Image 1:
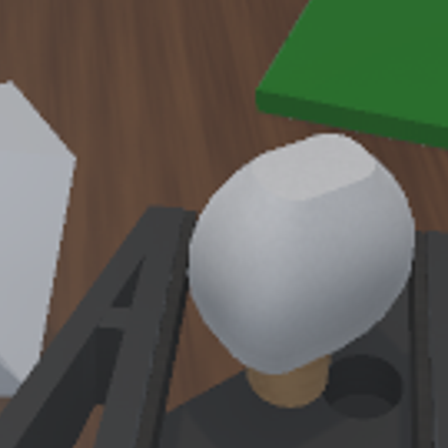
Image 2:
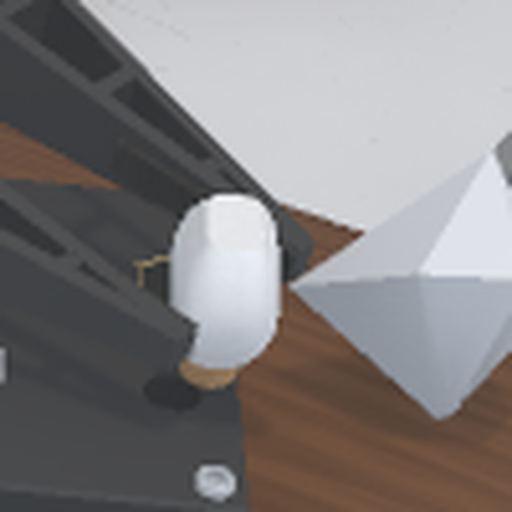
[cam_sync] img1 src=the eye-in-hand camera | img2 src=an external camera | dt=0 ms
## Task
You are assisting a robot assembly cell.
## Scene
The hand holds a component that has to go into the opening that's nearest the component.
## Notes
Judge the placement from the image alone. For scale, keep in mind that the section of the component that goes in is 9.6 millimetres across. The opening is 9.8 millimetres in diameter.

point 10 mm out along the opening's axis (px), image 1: (362, 323)
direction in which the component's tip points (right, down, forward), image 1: [-0.10, 0.91, 0.41]
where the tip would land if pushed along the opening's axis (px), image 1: (286, 381)
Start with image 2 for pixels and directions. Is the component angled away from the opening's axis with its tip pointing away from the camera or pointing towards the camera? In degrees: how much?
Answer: away, 7°
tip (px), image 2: (207, 369)
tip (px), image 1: (286, 377)
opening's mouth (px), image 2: (172, 393)
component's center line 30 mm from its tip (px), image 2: (235, 227)
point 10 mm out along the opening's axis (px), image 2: (183, 343)
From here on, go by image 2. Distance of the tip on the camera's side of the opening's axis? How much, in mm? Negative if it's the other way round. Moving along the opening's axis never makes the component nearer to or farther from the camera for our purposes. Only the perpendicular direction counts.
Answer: -8
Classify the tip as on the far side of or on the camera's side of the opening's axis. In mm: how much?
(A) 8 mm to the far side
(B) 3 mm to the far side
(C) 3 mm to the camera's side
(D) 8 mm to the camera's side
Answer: A
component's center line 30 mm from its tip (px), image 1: (313, 172)
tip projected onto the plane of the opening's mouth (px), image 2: (206, 372)
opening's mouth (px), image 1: (362, 386)
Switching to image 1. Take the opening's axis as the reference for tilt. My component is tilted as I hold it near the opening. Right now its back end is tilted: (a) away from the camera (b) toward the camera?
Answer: a
